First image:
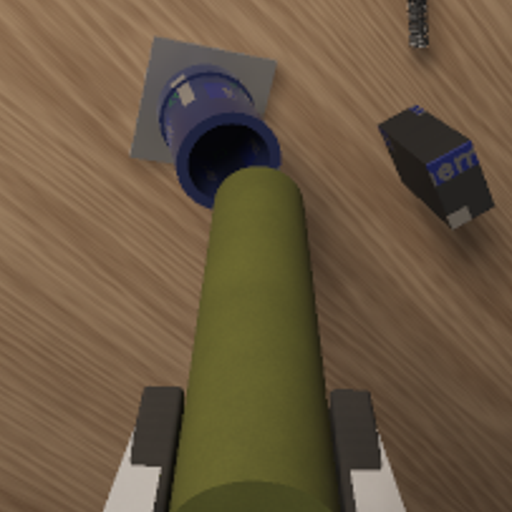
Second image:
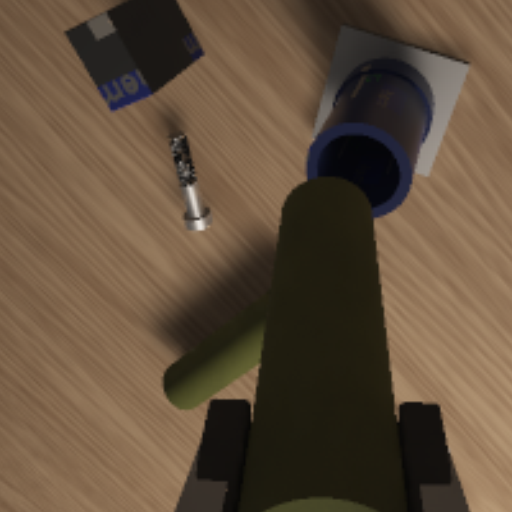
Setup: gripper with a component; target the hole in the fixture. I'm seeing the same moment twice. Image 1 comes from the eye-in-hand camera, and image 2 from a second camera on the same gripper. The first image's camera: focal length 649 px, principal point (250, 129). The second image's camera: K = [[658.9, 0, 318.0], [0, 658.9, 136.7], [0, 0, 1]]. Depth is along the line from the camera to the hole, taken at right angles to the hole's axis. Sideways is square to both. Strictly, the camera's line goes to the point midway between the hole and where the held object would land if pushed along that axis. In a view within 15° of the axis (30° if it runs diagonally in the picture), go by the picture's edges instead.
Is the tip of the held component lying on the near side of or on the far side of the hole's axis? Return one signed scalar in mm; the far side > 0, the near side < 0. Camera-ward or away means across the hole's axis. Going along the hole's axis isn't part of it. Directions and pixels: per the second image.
-0.5

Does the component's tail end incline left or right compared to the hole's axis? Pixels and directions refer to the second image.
Right

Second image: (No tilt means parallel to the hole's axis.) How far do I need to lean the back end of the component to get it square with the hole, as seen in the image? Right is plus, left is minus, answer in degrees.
-11.4°

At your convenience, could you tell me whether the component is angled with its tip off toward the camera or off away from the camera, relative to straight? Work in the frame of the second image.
Away

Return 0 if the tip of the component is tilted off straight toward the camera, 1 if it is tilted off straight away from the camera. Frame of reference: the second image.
1
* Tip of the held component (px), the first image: (258, 206)
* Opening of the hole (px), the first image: (229, 163)
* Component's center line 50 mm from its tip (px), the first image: (257, 298)
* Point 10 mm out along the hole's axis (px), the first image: (234, 172)
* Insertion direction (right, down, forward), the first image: [-0.21, -0.33, 0.92]
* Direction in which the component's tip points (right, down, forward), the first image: [0.02, -0.38, 0.92]
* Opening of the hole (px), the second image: (357, 172)
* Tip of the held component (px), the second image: (326, 217)
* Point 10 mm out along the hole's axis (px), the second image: (352, 185)
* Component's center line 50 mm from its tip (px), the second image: (325, 311)
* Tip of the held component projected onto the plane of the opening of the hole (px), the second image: (349, 167)
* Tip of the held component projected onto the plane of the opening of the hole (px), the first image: (238, 166)

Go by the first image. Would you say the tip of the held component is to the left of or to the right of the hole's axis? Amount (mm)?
Right, 2.5 mm

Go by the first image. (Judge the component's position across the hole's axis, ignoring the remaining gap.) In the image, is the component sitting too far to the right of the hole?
Yes
